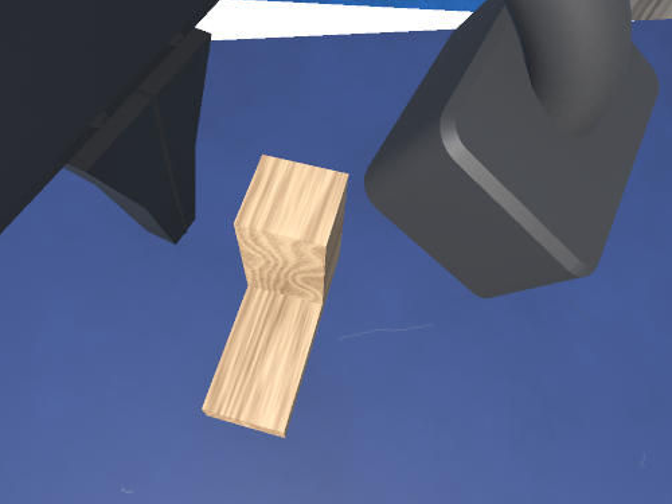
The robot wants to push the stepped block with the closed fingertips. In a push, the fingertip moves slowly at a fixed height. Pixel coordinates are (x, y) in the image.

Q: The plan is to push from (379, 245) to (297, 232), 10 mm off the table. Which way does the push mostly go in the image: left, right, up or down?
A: left

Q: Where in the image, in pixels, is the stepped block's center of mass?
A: (287, 271)

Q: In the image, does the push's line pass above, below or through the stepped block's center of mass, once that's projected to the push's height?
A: Above it

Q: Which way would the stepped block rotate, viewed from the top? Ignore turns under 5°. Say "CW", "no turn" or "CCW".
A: CCW
